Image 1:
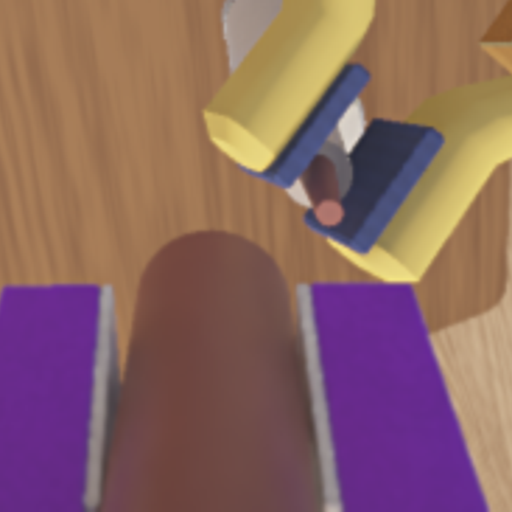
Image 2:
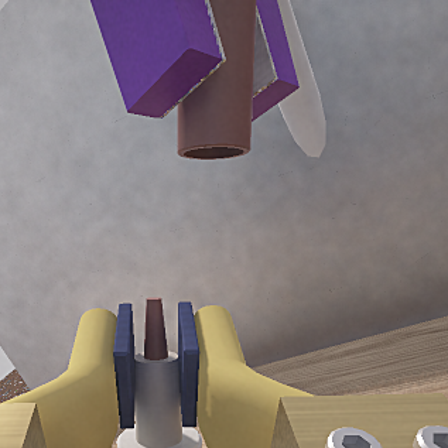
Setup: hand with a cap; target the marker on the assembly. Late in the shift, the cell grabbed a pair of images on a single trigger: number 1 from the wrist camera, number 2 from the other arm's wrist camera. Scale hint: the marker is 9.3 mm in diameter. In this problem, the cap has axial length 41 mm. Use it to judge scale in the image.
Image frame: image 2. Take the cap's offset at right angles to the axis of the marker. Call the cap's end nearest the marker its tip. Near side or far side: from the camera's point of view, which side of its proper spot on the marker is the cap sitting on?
Far side

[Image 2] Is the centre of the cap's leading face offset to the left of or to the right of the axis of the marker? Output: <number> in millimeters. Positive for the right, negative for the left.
11.3

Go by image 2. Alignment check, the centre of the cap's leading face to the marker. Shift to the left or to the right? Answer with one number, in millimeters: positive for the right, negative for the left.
-11.3

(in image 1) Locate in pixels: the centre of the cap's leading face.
(213, 303)

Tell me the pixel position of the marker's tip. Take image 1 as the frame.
(329, 213)

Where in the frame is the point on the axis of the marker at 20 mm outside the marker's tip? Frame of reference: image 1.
(359, 308)

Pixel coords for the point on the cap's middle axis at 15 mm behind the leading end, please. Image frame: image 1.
(211, 411)

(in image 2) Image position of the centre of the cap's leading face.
(213, 153)

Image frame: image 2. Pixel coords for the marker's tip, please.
(153, 298)

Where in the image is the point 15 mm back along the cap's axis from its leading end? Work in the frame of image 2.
(215, 60)

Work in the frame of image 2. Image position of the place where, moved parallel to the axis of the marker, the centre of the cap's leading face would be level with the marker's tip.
(213, 290)

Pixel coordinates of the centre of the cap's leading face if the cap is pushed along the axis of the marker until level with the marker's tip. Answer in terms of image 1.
(207, 185)
